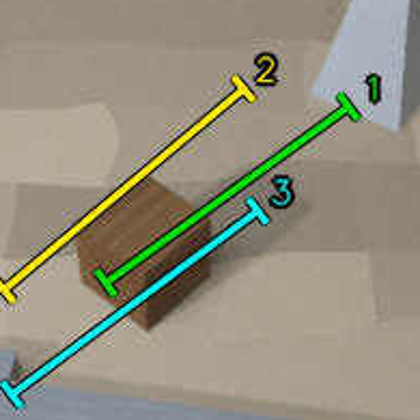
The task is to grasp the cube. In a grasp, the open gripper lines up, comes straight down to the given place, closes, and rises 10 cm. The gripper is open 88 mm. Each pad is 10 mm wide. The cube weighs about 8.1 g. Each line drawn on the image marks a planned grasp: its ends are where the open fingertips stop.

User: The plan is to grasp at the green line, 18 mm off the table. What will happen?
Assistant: It's held firmly, and lifts cleanly.
